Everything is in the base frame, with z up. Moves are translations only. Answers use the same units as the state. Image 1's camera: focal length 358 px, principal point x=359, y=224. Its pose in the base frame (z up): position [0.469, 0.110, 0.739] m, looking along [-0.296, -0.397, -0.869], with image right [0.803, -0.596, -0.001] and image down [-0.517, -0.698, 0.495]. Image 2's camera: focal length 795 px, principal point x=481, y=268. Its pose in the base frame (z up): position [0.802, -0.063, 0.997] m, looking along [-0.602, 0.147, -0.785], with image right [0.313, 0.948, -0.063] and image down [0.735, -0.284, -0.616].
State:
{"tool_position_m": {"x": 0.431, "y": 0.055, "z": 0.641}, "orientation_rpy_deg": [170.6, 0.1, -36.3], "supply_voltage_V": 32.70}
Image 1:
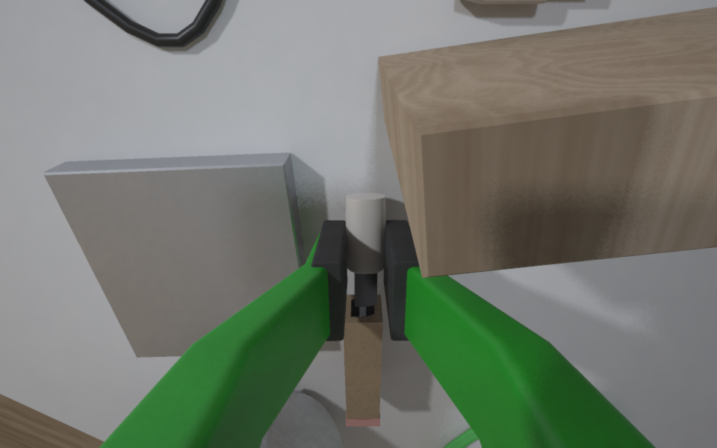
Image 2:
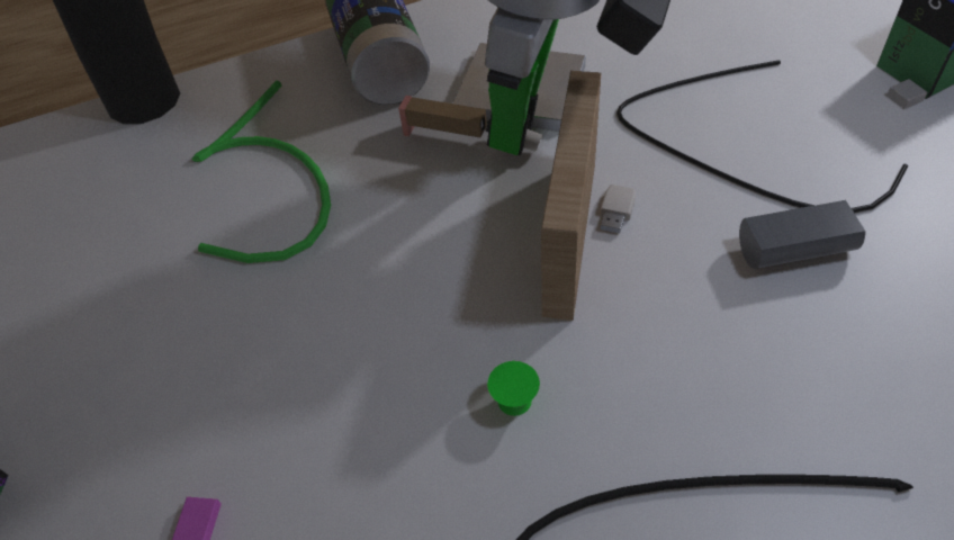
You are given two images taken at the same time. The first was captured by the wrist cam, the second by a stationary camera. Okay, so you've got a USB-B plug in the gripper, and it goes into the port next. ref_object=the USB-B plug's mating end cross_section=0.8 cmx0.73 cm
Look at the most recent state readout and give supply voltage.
32.70 V
